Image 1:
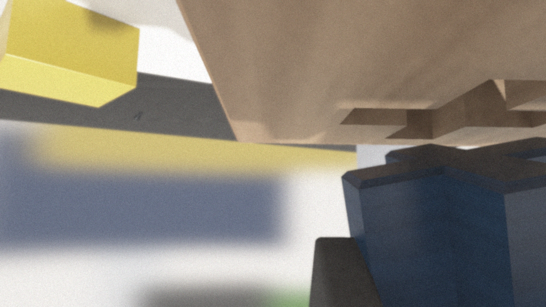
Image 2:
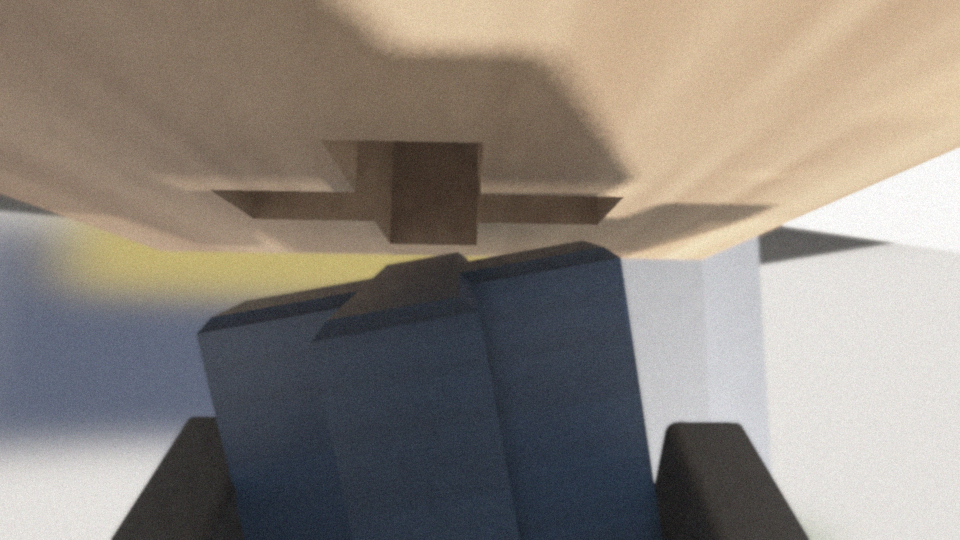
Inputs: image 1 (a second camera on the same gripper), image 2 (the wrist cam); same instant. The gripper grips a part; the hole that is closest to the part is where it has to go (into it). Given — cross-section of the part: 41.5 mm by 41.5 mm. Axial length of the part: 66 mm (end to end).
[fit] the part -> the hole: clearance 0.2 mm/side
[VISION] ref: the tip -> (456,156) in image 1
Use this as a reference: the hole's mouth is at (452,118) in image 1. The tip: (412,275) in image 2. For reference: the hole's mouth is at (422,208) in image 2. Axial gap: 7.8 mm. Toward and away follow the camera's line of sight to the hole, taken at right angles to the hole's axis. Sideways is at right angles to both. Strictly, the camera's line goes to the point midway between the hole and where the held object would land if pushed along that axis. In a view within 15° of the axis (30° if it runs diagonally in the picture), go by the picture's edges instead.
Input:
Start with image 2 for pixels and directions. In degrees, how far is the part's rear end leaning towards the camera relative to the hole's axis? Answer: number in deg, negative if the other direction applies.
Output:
-14

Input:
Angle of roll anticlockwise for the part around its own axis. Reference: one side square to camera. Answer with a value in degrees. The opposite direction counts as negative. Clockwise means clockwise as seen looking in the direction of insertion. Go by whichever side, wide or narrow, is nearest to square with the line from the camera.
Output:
+5

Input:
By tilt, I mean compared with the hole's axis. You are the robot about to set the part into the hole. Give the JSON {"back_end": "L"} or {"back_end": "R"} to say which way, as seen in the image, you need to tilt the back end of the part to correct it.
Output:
{"back_end": "L"}

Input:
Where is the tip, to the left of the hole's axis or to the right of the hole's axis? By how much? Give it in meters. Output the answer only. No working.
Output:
0.001 m left

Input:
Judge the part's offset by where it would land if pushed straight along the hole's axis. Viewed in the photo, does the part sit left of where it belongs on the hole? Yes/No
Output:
Yes

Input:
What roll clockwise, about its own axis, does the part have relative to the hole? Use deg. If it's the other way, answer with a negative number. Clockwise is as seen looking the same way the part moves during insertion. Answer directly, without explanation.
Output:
0
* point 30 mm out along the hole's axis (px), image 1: (463,278)
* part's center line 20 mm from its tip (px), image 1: (467,257)
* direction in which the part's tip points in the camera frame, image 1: [-0.17, -0.98, -0.12]
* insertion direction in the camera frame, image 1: [0.01, -0.99, 0.15]
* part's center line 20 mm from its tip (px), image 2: (445,452)
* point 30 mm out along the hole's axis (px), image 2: (415,489)
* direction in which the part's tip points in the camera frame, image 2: [-0.17, -0.98, -0.12]
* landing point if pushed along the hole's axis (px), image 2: (414,204)
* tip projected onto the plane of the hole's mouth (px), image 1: (453,116)
